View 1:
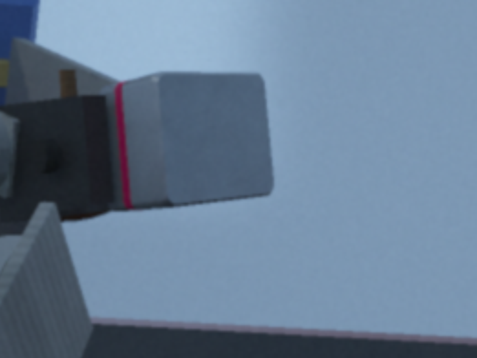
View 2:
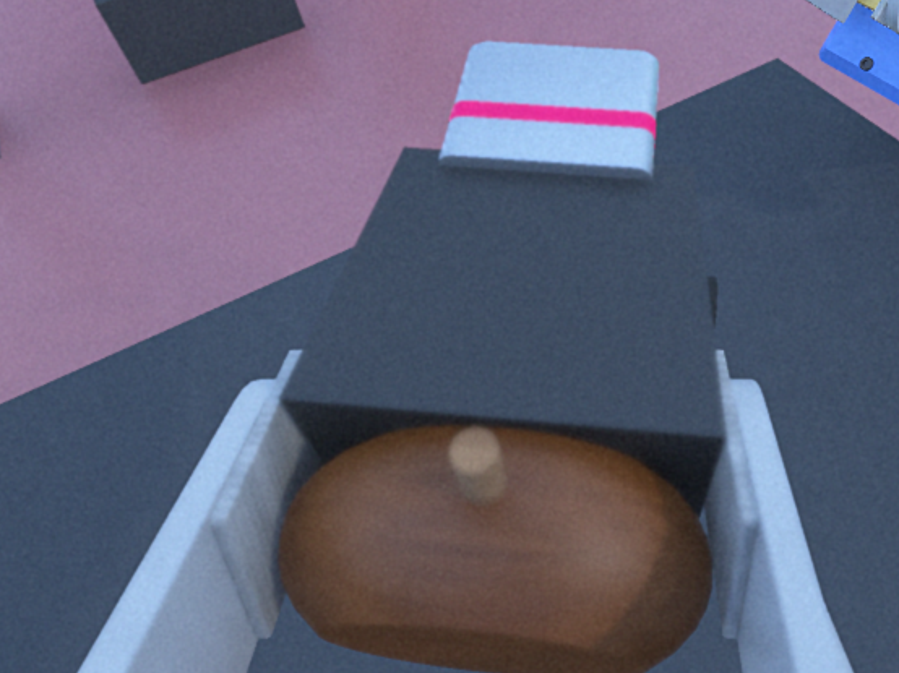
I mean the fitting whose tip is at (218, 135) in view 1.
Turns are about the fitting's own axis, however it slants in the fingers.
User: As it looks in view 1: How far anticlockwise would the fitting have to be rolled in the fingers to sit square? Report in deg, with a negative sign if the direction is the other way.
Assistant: 0
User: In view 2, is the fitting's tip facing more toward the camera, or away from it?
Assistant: away
